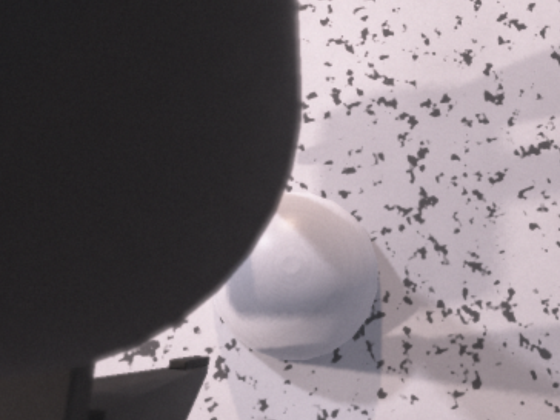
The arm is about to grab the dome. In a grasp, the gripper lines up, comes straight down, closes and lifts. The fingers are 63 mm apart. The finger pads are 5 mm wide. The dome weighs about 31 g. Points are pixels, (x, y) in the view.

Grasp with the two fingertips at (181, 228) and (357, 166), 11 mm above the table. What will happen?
A finger catches its edge, and pushes it aside.
